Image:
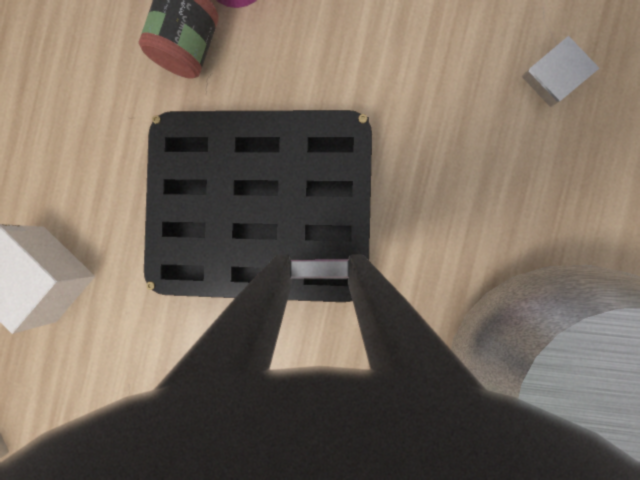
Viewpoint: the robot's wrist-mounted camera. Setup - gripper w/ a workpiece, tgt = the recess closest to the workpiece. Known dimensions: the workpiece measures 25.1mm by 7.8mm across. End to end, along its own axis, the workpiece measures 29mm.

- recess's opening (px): (327, 277)
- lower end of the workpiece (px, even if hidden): (321, 270)
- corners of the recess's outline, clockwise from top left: (304, 268), (350, 270), (350, 286), (303, 284)
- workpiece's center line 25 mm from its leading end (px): (319, 269)
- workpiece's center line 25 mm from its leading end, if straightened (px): (317, 275)
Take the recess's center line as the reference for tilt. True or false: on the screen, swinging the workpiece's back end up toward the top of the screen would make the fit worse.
True
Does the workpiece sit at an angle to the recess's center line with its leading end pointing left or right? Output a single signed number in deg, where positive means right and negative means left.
-2
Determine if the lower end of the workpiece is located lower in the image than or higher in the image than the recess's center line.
higher
